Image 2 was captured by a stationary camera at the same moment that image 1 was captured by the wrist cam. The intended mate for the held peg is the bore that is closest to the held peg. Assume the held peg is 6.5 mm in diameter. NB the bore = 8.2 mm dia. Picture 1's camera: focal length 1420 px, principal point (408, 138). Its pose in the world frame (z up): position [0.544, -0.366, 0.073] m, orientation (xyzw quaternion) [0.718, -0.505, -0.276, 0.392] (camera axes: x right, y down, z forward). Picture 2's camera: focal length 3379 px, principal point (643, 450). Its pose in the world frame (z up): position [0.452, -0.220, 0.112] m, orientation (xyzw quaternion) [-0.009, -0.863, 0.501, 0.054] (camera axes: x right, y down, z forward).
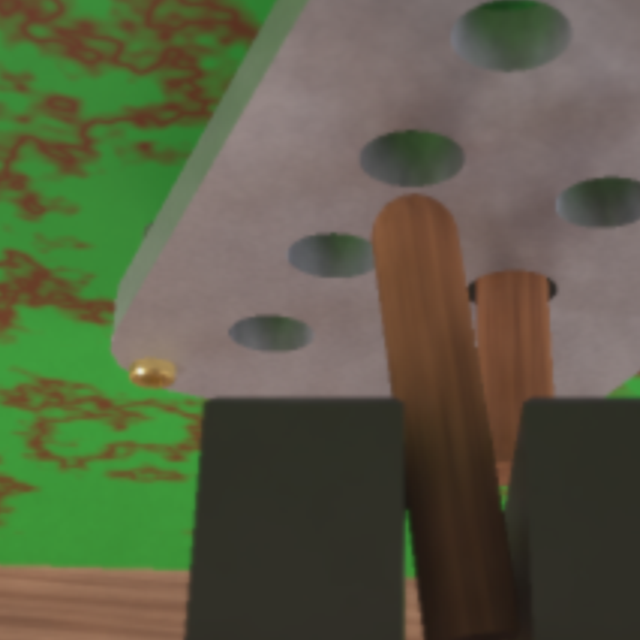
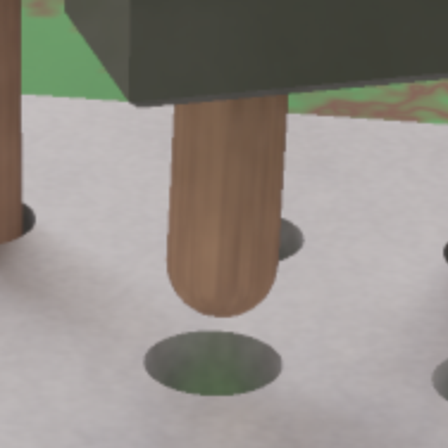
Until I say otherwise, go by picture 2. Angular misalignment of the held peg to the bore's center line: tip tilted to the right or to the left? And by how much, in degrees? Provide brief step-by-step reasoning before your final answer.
Tip at (219, 313)
10 mm back along its center line: (228, 151)
If it were straight, that would be at (223, 160)
The difference has a component of 5.1 px to the right
At about 17.47 px/mm, that's 5.1 / 17.47 = 0.3 mm
Its rear end leans asin(0.3 / 10) = 2° that way, so its tip points to the left
So: Left, 2°
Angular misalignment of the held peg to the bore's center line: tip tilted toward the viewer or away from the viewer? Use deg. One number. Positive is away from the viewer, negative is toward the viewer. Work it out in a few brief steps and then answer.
If it were straight, the held peg would be seen about 62° from end-on
It's seen about 71° from end-on
Its rear end leans 71 - 62 = 9° away from the viewer, so its tip points toward the viewer
So: -9
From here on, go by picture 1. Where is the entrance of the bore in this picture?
(412, 159)
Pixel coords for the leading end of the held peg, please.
(409, 199)
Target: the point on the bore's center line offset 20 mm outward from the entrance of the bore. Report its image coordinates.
(412, 405)
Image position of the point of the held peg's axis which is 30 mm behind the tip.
(468, 606)
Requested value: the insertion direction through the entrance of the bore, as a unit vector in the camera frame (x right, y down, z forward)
[0.00, -0.84, 0.54]
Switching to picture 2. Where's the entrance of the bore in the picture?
(213, 362)
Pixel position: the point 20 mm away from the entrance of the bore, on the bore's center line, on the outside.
(220, 53)
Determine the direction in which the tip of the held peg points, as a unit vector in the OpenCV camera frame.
[-0.10, 0.93, 0.36]
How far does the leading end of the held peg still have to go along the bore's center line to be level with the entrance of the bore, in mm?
3.4 mm
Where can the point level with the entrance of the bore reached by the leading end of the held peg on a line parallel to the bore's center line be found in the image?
(218, 364)
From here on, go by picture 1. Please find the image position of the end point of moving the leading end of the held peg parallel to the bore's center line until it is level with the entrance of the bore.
(409, 161)
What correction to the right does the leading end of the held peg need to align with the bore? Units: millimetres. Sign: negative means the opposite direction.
0.2
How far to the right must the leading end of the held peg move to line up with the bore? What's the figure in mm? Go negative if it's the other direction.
0.2
